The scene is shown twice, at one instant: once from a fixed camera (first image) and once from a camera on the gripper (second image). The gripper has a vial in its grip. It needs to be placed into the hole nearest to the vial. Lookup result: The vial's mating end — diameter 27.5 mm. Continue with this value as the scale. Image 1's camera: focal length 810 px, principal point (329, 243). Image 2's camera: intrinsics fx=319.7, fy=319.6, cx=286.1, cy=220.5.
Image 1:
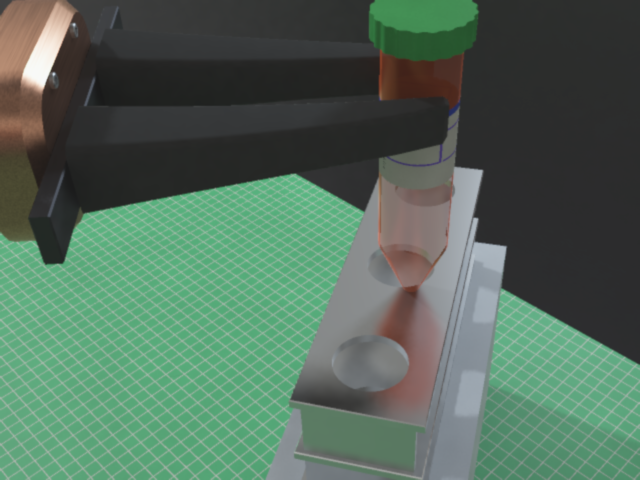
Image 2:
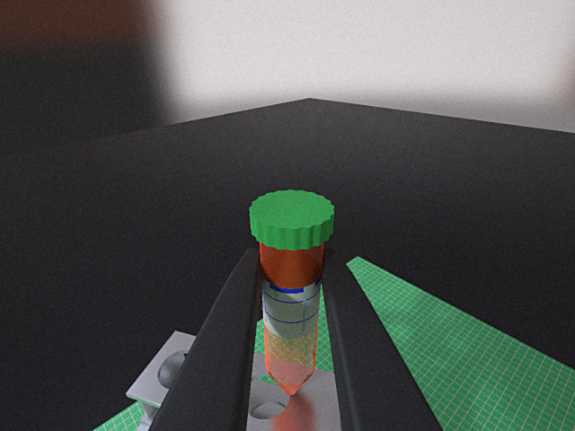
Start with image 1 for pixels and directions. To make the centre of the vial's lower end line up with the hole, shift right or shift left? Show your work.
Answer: Tip at (410, 286), hole at (401, 264)
Gap along the axis ≈ 0.3 mm
Pushed straight in, it lands at (410, 286)
Its miss has a component of 10.4 px right
Scale that way ≈ 2.37 px/mm
Offset = 10.4 / 2.37 = 4.4 mm
Final answer: left

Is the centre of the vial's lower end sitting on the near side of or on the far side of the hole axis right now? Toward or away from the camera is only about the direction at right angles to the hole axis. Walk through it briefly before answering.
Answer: Image 1: tip at (410, 286), hole at (401, 264)
Image 2: tip at (290, 389), hole at (265, 394)
Let g be the gap along the axis, d the offset away from image 1's camera, and s the offset to the right in image 1
s ≈ 4.4 mm
In image 1 it looks -8.9 mm out along the axis: 0.77 g + 0.64 d - 0.01 s = -8.9
In image 2 it looks 14.8 mm across the axis (right is positive): -0.95 d + 0.31 s = 14.8
Solving: g = 0.3 mm, d = -14.1 mm
Final answer: near side

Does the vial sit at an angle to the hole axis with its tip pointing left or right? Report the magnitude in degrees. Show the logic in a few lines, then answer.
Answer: Tip at (410, 286)
50 mm back along its center line: (415, 190)
If it were straight, that would be at (414, 187)
The difference has a component of 0.9 px right
At about 2.67 px/mm, that's 0.9 / 2.67 = 0.3 mm
Its top leans asin(0.3 / 50) = 0° that way
Final answer: 0 degrees

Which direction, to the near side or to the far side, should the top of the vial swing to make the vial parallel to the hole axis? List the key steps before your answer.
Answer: If it were straight, the vial would be seen about 49° from end-on
It's seen about 46° from end-on
Its top leans 49 - 46 = 3° to the near side, so its tip points to the far side
Final answer: far side
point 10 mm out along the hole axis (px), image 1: (401, 246)
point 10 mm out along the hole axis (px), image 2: (264, 383)
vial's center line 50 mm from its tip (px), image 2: (290, 331)
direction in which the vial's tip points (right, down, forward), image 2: [0.00, 0.87, 0.49]
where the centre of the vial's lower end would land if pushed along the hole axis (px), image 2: (290, 389)
